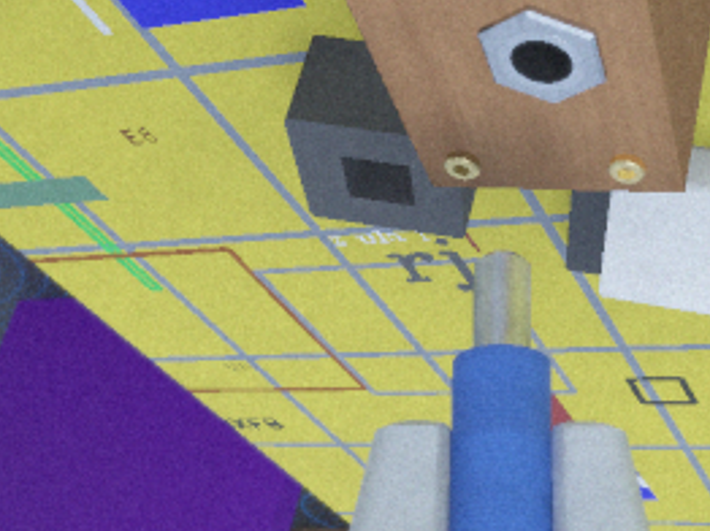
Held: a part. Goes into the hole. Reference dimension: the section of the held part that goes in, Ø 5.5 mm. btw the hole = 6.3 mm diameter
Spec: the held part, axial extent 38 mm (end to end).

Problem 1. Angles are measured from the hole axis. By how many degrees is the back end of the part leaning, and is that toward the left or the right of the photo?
11°, toward the right.
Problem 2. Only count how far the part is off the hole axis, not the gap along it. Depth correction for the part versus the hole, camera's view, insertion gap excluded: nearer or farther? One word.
nearer
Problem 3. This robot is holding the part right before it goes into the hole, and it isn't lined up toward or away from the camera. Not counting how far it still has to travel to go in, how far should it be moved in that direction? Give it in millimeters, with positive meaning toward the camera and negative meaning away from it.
+6.1 mm
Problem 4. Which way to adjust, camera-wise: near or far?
Near.
